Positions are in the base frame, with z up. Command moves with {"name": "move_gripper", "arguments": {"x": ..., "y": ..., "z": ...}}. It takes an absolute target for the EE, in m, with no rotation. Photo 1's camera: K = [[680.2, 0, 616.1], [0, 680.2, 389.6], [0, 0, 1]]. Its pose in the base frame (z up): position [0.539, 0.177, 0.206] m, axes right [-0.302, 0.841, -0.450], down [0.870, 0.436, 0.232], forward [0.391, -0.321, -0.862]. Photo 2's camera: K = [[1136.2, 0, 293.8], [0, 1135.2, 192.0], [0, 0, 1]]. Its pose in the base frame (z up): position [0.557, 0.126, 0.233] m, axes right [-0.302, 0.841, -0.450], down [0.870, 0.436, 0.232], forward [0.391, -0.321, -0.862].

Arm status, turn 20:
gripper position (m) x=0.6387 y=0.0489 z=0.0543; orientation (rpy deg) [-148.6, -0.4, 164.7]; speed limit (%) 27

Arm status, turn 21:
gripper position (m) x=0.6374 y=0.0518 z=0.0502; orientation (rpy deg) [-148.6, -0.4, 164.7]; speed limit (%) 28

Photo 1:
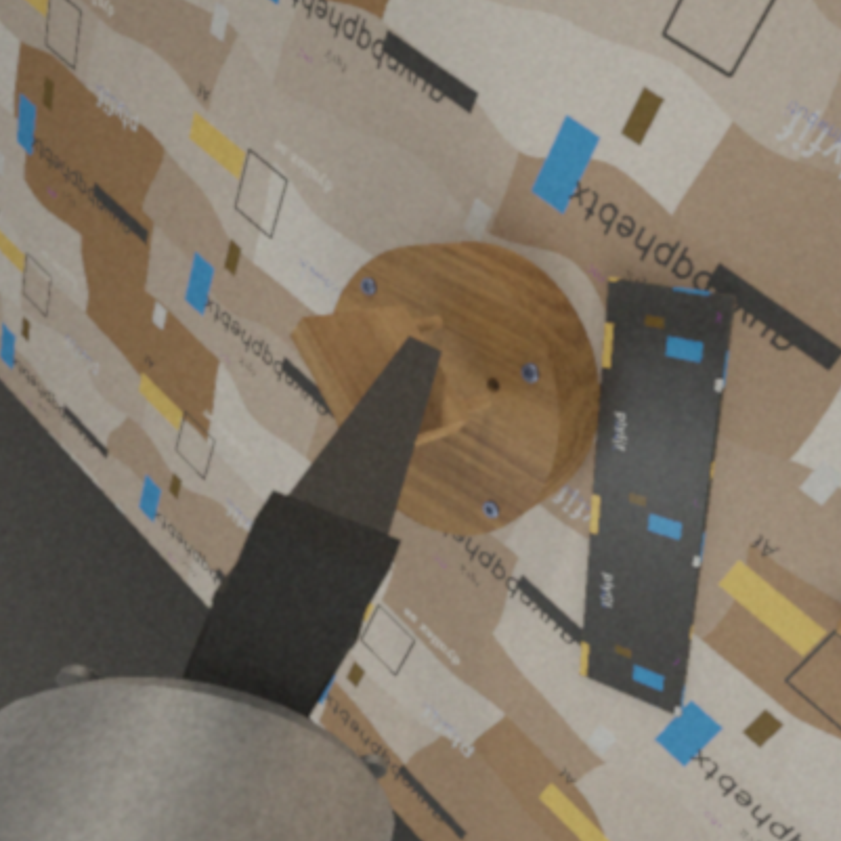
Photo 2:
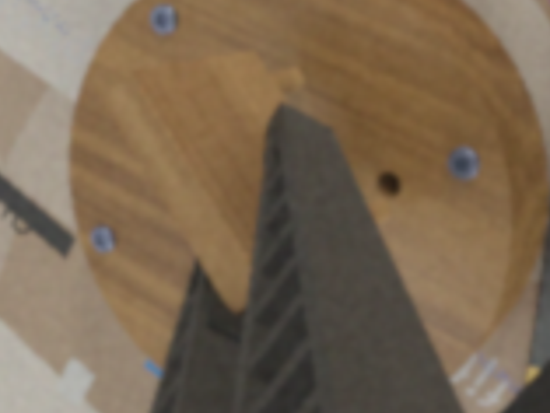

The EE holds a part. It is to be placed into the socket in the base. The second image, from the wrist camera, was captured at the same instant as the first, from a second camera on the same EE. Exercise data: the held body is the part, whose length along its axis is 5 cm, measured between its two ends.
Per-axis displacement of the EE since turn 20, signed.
x=-0.0013 y=0.0029 z=-0.0041
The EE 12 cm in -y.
{"name": "move_gripper", "arguments": {"x": 0.6374, "y": -0.0682, "z": 0.0502}}
